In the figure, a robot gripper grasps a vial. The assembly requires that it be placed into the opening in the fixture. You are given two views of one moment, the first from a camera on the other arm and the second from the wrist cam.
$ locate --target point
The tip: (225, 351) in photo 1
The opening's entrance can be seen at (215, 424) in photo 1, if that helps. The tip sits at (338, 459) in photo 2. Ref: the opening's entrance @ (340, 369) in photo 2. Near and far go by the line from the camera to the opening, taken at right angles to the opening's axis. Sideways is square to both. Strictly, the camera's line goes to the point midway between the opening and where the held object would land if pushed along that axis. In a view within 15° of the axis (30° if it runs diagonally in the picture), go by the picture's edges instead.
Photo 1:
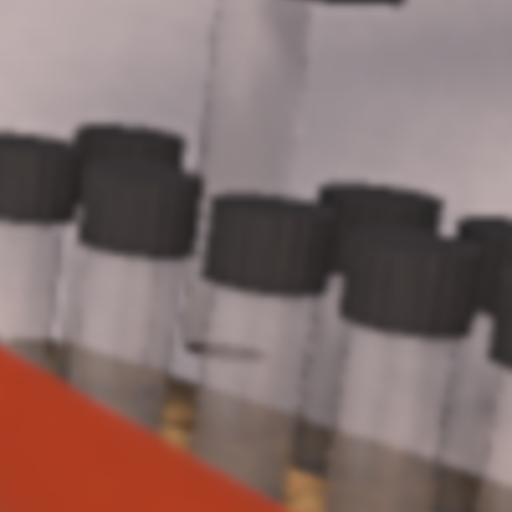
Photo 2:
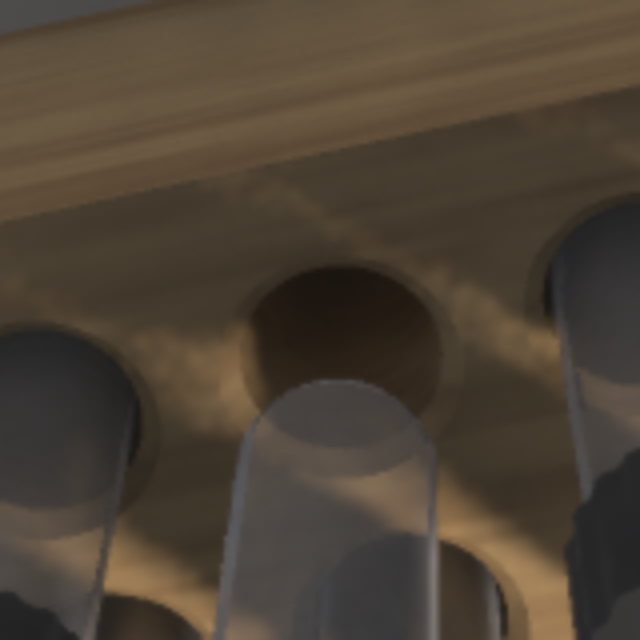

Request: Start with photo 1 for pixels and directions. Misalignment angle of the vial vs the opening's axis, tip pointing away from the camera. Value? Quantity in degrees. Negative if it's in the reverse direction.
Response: -1

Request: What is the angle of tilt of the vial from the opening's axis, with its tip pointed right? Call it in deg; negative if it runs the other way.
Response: 1
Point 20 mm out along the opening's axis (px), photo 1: (241, 230)
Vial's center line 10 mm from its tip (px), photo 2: (328, 601)
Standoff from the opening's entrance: 8 mm
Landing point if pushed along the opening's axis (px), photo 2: (340, 369)
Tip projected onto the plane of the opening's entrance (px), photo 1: (215, 424)
